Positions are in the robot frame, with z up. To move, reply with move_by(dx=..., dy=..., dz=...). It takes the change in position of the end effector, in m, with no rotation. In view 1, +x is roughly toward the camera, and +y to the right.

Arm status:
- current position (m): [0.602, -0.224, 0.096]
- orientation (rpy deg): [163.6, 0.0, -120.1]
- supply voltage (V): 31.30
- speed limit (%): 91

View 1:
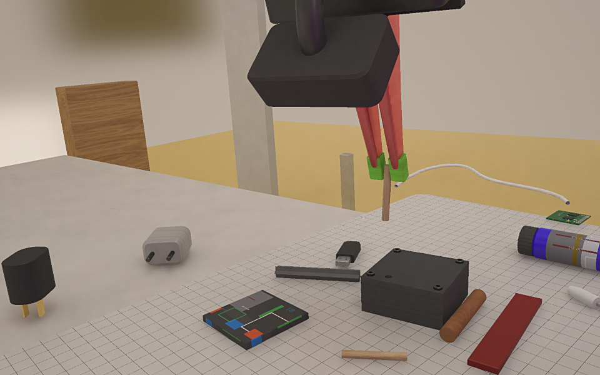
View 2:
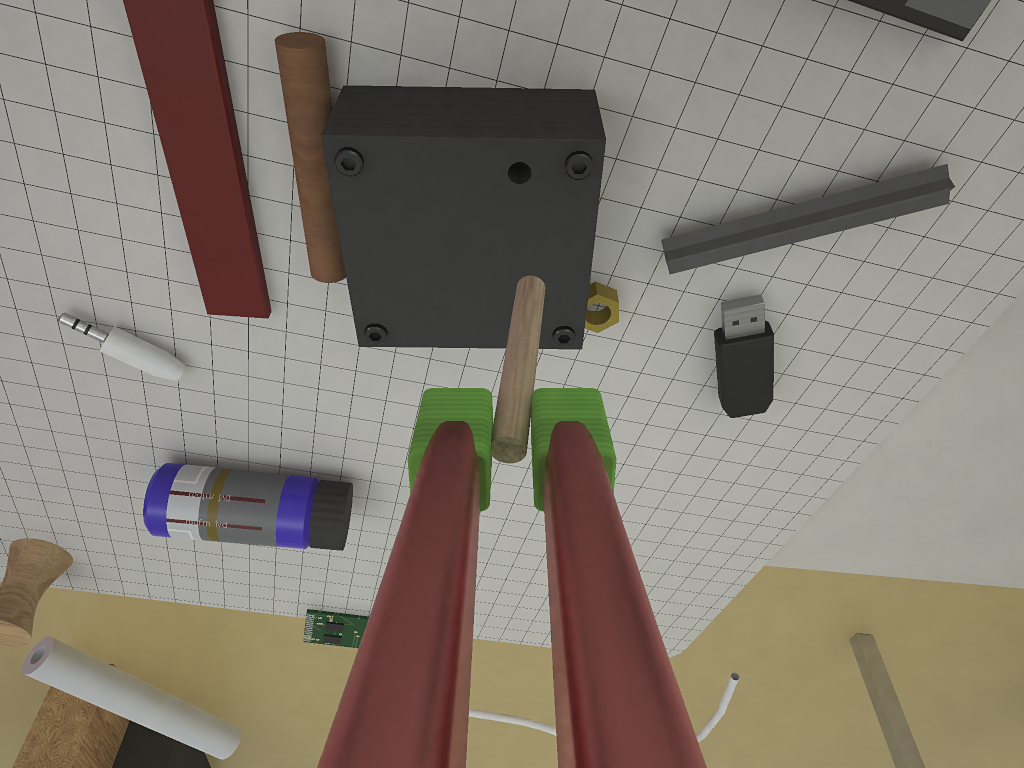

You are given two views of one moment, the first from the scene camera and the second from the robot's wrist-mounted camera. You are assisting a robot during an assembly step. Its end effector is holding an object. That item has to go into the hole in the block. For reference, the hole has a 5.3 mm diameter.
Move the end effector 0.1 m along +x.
move_by(dx=0.100, dy=0.000, dz=0.000)
